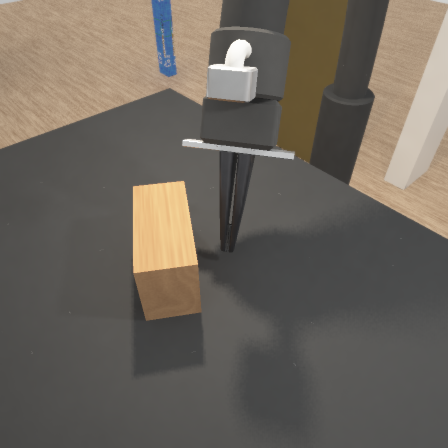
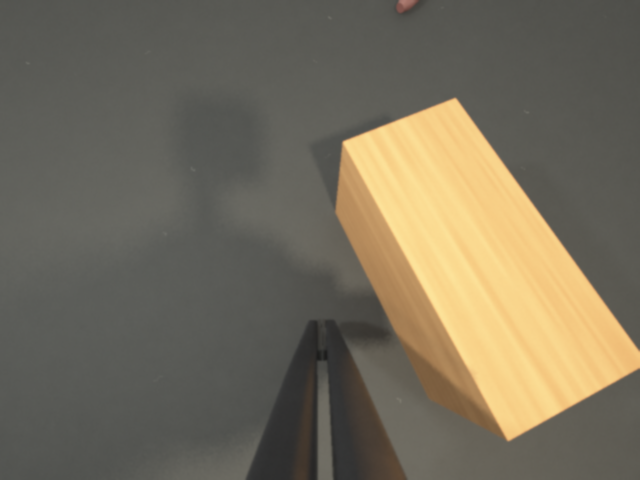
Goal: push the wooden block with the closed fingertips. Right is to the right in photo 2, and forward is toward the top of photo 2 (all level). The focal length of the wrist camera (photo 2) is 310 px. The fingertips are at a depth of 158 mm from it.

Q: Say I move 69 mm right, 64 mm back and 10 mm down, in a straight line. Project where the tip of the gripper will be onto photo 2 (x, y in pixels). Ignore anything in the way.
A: (466, 464)

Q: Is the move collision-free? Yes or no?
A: Yes

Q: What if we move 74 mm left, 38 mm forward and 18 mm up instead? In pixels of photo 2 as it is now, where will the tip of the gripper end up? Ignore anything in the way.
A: (172, 241)

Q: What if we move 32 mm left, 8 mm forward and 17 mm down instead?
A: (265, 310)
